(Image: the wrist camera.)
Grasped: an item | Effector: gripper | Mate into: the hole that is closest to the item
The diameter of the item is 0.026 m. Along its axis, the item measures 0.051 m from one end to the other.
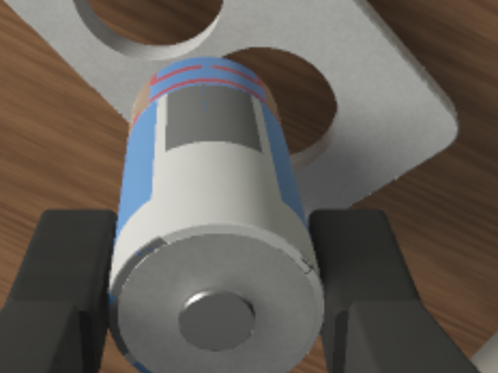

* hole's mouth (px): [263, 114]
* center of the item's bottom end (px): [204, 124]
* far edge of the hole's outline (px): [248, 173]
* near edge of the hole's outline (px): [279, 49]
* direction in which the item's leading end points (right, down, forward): [-0.03, -0.42, 0.91]
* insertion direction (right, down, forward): [0.15, -0.47, 0.87]
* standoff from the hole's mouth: 4.7 mm
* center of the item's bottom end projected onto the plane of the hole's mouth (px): [208, 111]

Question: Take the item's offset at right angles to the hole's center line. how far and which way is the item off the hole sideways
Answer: 9.8 mm left

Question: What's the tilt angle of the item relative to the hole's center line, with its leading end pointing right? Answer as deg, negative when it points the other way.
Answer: -9

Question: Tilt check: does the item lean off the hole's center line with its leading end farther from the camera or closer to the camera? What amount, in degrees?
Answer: 5° farther

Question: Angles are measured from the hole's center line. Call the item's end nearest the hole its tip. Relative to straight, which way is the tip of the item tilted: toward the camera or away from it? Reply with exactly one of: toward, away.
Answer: away

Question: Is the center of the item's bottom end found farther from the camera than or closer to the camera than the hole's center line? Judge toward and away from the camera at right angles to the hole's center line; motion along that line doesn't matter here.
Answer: farther
